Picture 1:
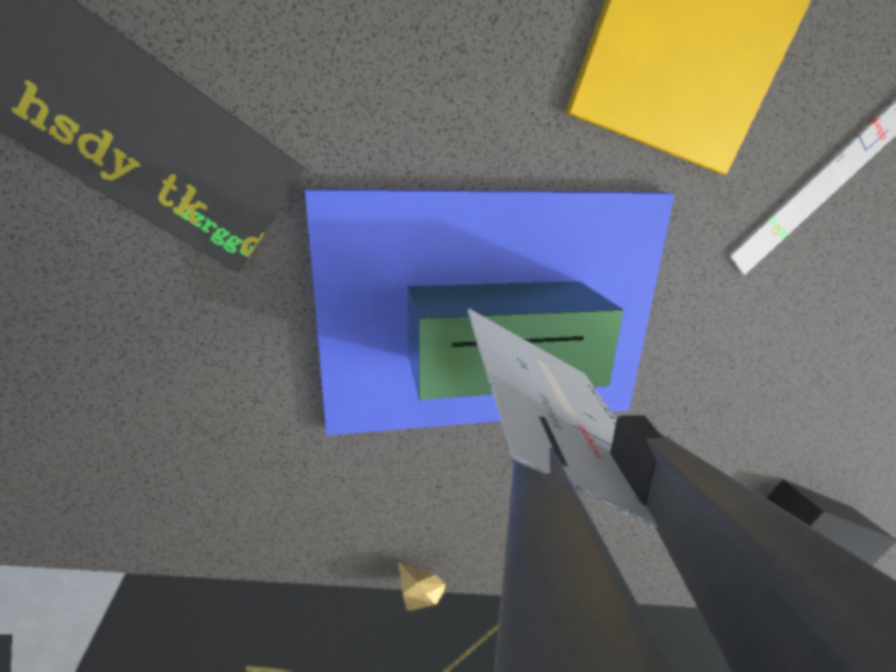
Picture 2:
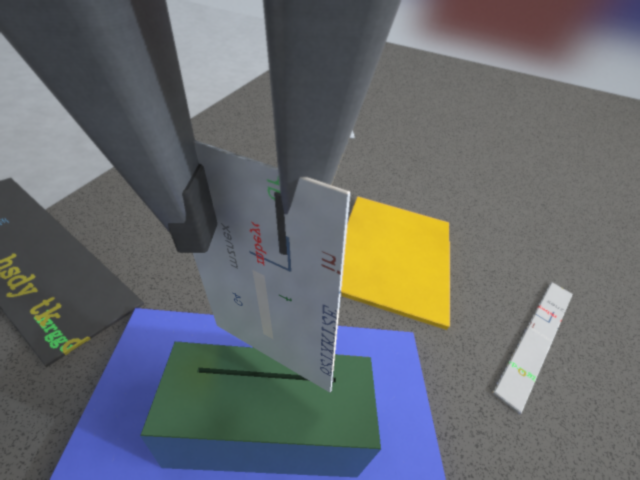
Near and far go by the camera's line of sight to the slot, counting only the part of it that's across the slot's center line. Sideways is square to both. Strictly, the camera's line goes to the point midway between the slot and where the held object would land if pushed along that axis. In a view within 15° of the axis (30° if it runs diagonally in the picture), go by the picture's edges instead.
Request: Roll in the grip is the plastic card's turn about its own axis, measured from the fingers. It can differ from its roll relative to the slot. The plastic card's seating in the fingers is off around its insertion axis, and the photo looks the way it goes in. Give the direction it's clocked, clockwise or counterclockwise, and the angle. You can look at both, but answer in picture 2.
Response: clockwise, 30°
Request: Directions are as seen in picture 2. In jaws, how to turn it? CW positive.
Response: -30°
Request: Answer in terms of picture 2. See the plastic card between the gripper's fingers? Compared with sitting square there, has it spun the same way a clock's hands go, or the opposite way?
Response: It has spun the same way as a clock's hands, by 30°.
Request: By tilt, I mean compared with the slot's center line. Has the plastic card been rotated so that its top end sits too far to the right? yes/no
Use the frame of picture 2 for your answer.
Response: no
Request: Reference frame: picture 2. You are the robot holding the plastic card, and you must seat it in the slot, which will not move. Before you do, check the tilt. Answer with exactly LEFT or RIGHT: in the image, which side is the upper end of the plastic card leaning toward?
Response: LEFT
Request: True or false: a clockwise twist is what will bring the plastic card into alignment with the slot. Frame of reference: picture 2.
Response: False
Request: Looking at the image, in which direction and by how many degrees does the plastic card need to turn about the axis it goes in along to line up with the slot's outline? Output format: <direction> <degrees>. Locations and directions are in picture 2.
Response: counterclockwise 30
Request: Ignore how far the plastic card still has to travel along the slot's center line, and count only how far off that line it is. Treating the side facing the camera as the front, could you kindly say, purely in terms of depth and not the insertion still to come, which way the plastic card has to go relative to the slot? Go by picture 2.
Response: Toward the front
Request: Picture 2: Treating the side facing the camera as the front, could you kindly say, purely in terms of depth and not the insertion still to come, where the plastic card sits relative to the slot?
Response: Behind it
